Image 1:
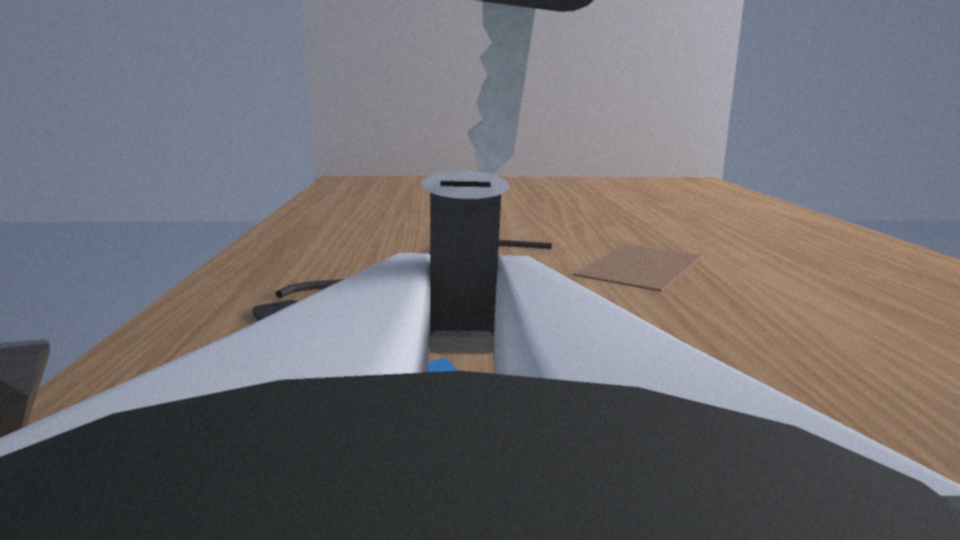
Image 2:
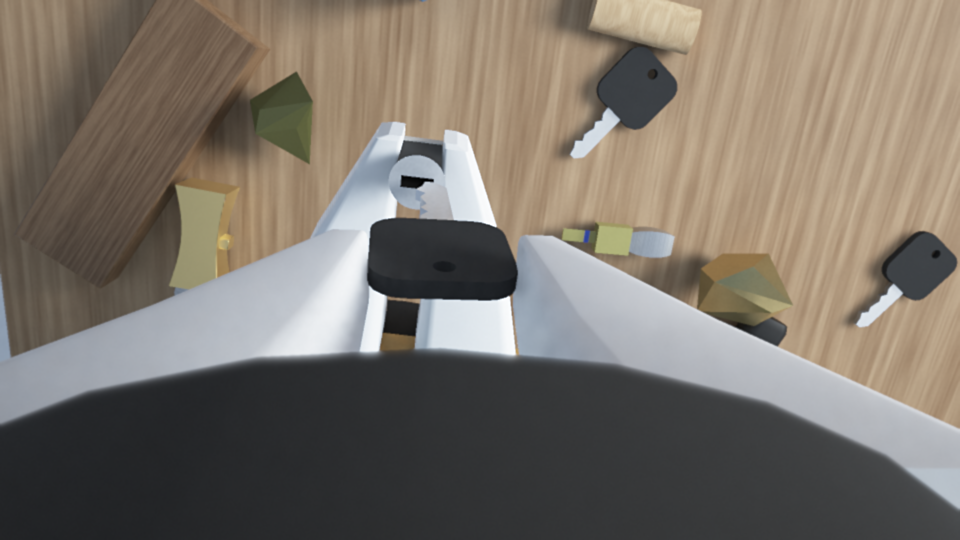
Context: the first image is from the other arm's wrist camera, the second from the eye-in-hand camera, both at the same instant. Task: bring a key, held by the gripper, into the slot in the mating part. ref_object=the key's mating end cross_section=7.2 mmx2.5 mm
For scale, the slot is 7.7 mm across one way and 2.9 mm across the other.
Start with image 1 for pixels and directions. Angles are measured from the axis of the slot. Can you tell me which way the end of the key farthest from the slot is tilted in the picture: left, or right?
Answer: Right
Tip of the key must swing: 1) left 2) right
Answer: 2
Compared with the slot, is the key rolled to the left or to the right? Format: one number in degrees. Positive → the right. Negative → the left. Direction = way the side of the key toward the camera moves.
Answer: 1.8
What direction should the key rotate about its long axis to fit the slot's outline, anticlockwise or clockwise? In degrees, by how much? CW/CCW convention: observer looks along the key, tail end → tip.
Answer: clockwise, 1.8 degrees
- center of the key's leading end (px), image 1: (485, 170)
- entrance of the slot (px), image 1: (465, 184)
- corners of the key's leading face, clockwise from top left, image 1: (478, 167), (492, 168), (493, 173), (479, 172)
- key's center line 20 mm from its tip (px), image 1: (504, 28)
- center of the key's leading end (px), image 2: (429, 187)
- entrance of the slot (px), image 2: (417, 182)
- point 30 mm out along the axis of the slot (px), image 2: (408, 235)
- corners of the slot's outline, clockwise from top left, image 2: (401, 174), (434, 178), (432, 190), (400, 186)
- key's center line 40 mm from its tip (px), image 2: (442, 266)
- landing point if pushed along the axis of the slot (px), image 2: (429, 184)
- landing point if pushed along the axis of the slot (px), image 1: (485, 184)
